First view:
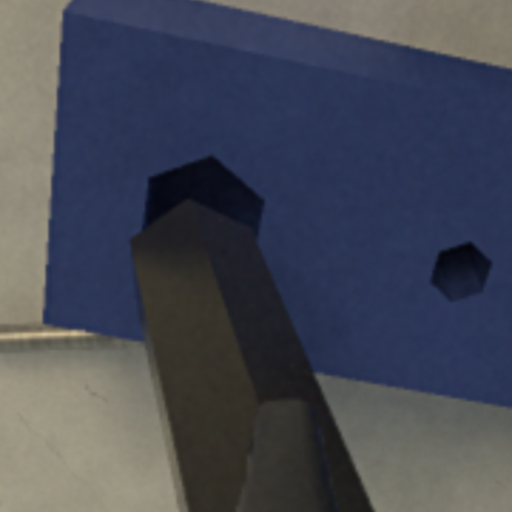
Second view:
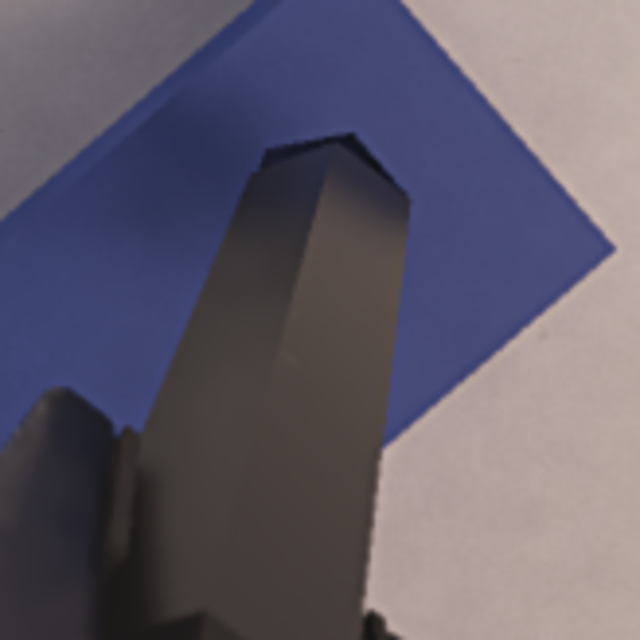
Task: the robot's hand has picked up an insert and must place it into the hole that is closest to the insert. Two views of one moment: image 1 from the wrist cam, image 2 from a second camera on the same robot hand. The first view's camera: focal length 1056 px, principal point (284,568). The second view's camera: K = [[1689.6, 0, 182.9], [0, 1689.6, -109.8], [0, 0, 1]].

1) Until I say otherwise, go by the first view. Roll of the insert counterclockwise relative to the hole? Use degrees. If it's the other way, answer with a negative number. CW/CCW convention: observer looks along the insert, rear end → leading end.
12
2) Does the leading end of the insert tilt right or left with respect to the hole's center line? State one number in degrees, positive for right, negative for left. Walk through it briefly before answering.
Leading end at (192,264)
30 mm back along its center line: (225,369)
If it were straight, that would be at (176,362)
The difference has a component of 49.3 px right
At about 8.44 px/mm, that's 49.3 / 8.44 = 5.8 mm
Its rear end leans asin(5.8 / 30) = 11° that way, so its leading end points left
So: -11
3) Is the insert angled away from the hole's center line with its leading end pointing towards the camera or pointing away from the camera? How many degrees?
0°
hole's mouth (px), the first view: (202,221)
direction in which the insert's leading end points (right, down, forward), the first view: [-0.20, -0.64, 0.75]
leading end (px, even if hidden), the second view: (325,227)
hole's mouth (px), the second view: (323,215)
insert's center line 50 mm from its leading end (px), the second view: (268,448)
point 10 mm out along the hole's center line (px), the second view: (330,235)
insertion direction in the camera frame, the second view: [0.02, -0.02, 1.00]
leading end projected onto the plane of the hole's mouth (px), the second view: (318,202)
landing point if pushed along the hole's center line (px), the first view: (197,231)
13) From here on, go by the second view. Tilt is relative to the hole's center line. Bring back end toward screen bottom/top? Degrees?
Toward screen top, 7°
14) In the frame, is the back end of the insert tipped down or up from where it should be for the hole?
down
